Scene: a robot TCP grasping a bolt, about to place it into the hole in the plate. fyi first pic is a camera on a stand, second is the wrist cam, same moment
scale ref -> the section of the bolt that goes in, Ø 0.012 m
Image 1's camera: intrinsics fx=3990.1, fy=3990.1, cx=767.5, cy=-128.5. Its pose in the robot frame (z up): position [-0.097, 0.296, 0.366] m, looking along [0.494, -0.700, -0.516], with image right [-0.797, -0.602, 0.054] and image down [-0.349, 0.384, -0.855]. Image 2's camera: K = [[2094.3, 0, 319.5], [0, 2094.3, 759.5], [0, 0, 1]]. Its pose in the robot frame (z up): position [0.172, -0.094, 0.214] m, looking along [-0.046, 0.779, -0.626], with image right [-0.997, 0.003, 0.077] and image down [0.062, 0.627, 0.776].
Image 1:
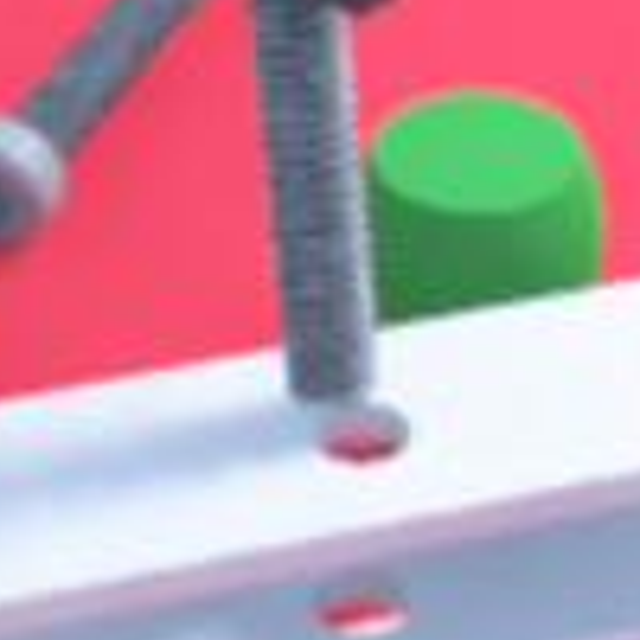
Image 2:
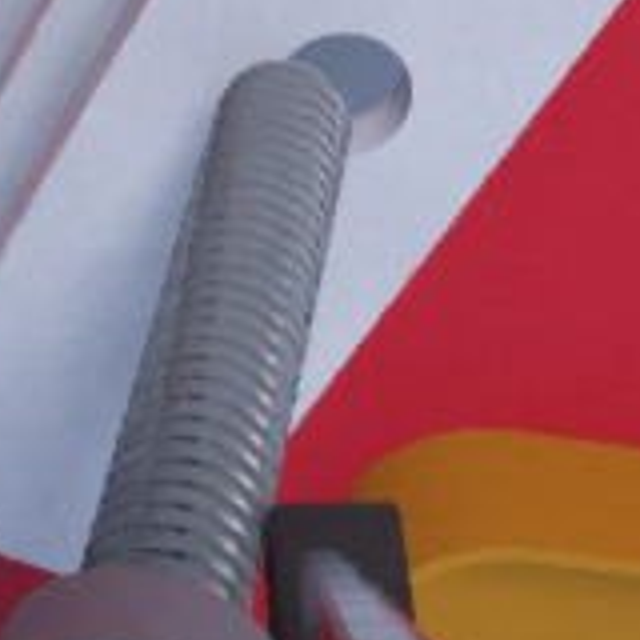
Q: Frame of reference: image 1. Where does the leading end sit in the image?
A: (333, 386)

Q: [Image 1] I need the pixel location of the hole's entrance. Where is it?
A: (361, 432)

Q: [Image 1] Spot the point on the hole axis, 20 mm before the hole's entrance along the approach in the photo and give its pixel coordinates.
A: (361, 301)

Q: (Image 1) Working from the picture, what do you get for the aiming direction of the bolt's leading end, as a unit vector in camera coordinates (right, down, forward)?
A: [0.05, 0.94, 0.35]

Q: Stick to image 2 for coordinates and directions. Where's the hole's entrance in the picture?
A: (341, 97)

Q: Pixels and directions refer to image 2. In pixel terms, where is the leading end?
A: (284, 119)

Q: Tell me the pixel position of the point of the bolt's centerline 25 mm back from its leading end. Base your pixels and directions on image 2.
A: (243, 282)

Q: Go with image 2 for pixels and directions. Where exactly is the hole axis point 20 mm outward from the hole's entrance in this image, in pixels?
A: (362, 238)

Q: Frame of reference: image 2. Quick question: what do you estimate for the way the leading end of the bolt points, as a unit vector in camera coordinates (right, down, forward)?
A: [0.12, -0.72, 0.69]

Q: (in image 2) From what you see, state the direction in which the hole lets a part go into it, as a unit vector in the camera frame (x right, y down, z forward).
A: [-0.08, -0.78, 0.63]

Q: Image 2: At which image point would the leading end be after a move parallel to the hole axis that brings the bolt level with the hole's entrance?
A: (281, 92)

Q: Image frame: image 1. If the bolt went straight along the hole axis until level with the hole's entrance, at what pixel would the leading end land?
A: (333, 412)

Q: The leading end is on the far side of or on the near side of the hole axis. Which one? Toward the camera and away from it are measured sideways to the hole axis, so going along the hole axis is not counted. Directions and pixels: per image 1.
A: Far side

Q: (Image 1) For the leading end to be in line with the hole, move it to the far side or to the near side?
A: Near side

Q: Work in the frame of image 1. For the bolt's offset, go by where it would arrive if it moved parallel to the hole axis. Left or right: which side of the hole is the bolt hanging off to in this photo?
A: left

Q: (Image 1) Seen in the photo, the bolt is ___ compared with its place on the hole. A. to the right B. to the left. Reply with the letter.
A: B

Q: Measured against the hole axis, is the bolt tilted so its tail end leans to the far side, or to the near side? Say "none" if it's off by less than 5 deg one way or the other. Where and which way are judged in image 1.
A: Far side

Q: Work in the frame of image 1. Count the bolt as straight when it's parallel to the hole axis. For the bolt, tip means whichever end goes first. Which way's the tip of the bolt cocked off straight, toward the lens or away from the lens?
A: Toward
